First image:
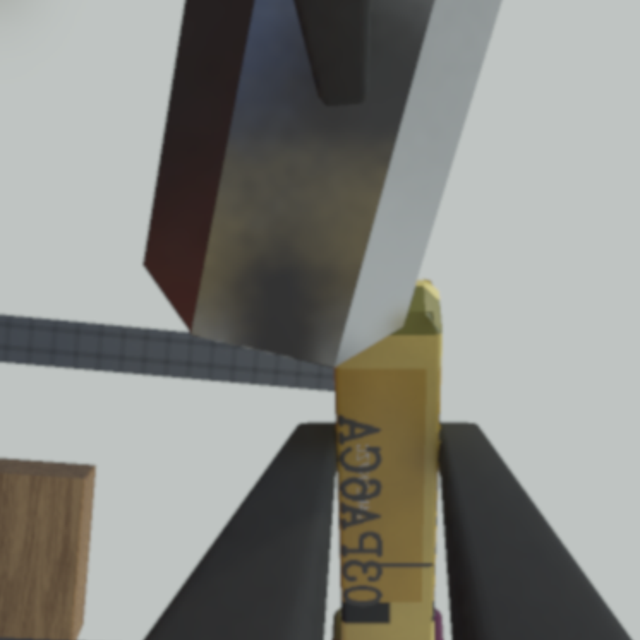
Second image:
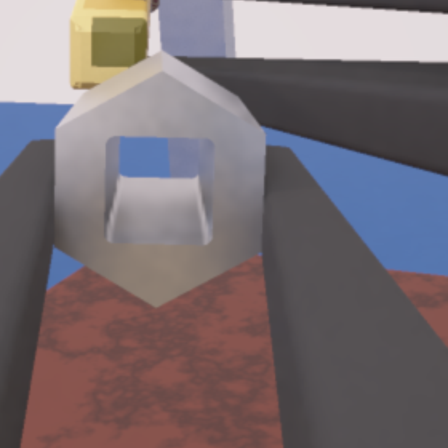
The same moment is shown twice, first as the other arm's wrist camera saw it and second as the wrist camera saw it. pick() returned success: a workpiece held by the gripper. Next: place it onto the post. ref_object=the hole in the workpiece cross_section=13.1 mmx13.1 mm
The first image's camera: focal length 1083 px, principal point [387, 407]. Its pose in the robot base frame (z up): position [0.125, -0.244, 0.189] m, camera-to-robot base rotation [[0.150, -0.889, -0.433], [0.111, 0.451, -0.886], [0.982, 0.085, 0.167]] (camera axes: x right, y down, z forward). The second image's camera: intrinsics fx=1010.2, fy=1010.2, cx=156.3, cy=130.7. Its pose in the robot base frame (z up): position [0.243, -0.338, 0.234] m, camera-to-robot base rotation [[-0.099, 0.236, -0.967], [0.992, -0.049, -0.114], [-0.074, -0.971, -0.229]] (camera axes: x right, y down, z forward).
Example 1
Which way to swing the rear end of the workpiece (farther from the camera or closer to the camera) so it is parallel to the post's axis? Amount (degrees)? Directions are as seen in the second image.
farther, 15°
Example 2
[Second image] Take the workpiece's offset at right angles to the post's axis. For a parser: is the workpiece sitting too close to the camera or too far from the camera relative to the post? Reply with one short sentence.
It is too far from the camera.
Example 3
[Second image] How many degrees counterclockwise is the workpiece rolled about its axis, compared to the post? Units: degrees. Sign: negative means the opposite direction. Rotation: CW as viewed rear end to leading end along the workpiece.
0
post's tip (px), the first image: [387, 295]
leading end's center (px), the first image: [274, 298]
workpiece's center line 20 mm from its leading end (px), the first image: [314, 124]
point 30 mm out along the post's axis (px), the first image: [387, 33]
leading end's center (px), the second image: [159, 138]
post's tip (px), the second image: [107, 57]
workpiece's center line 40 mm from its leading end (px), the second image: [159, 184]
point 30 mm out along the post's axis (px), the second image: [94, 127]
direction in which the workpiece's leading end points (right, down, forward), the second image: [0.00, -0.13, 0.99]
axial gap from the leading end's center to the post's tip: 3.8 mm
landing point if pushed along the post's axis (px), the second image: [159, 129]
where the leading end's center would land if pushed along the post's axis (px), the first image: [276, 329]
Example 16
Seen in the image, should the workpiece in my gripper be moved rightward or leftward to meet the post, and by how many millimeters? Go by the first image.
Rightward, 12.9 mm
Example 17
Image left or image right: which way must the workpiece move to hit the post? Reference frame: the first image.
Image right
